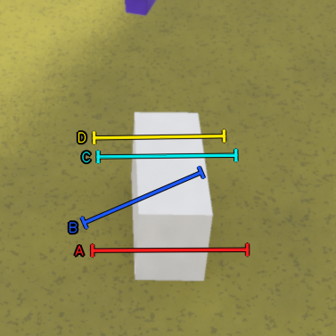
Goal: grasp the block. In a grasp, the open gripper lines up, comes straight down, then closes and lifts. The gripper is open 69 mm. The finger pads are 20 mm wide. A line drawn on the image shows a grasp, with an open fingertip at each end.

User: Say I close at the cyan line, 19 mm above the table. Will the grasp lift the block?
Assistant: Yes
